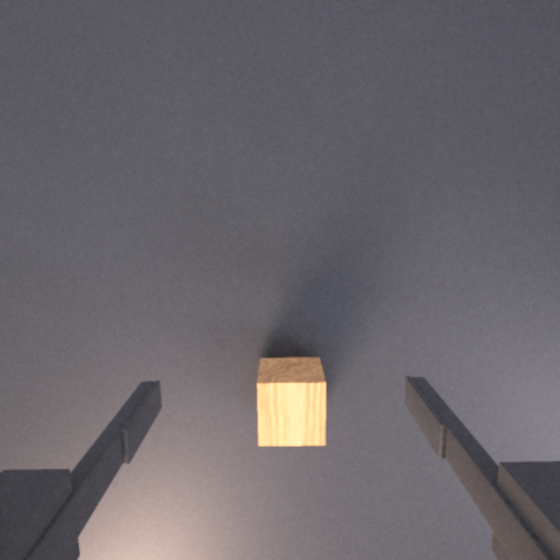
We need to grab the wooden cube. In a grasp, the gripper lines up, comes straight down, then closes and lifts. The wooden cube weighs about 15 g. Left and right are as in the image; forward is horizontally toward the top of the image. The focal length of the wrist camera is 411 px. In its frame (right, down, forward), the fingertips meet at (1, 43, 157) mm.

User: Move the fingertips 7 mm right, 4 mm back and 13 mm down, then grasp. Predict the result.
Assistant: The fingers miss it, and close on air.

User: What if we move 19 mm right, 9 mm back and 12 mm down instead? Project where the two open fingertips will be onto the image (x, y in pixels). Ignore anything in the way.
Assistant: (217, 401) and (441, 398)

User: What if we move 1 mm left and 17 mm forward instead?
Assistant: (157, 350) and (405, 346)

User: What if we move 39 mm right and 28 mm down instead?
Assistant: (264, 365) and (472, 362)
